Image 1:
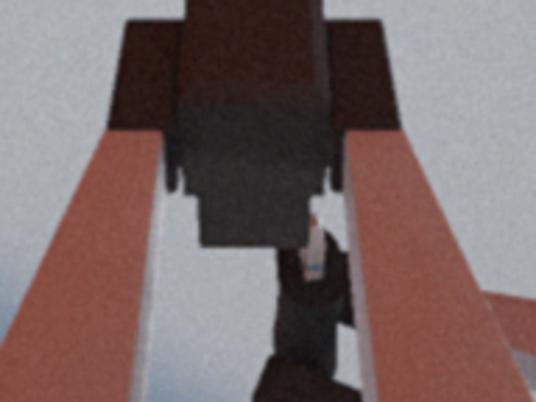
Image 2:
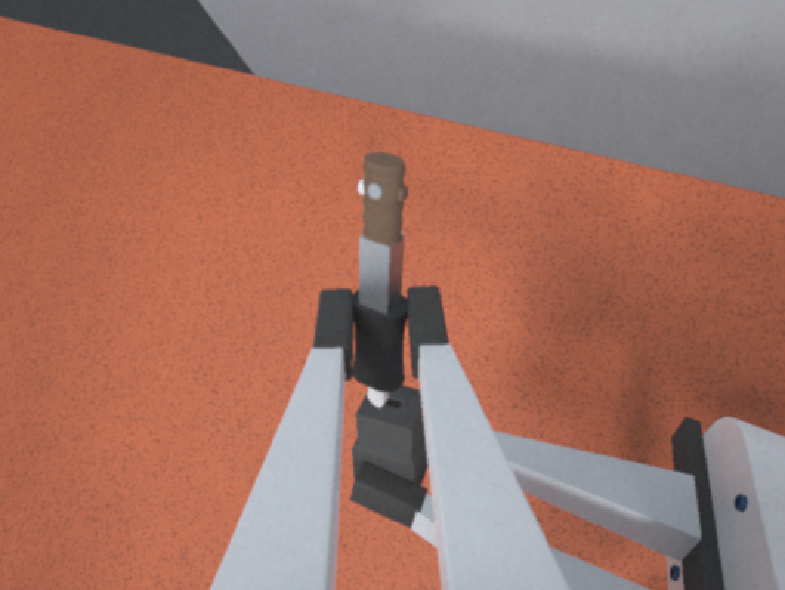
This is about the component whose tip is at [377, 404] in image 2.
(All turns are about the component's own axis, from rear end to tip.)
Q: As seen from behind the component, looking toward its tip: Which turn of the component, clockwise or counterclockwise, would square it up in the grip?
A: Counterclockwise

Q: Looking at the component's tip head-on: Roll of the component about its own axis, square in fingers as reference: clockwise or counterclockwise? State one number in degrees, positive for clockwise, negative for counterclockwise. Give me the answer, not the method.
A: -31

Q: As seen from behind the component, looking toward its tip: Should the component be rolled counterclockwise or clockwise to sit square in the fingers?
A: Counterclockwise
